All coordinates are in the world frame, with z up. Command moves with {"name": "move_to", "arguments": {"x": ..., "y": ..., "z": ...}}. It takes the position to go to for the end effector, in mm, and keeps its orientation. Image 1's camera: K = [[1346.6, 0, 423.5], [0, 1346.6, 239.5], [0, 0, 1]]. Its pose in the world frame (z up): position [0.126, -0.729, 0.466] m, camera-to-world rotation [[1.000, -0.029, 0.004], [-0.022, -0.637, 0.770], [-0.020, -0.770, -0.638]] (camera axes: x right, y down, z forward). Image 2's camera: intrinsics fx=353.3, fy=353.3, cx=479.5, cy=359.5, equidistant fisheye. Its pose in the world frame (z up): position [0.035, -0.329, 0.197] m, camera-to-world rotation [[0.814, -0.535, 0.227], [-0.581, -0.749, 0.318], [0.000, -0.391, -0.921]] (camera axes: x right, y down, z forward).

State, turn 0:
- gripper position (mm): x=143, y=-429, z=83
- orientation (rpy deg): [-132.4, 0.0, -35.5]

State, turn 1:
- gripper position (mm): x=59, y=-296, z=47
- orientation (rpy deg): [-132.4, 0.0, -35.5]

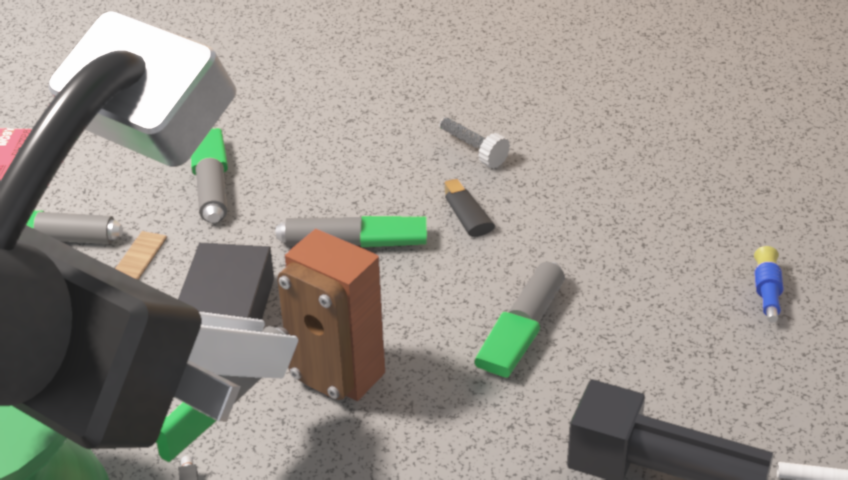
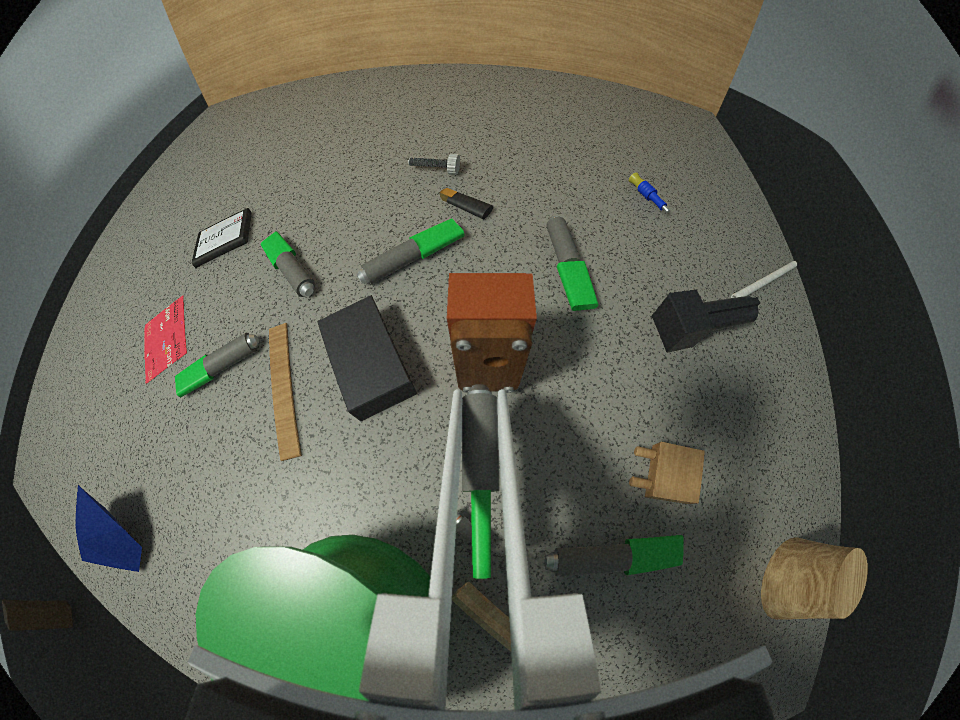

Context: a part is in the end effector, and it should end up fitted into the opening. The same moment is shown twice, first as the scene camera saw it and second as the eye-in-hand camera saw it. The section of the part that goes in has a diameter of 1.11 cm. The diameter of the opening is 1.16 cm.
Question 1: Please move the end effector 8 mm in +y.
{"name": "move_to", "arguments": {"x": 59, "y": -288, "z": 47}}
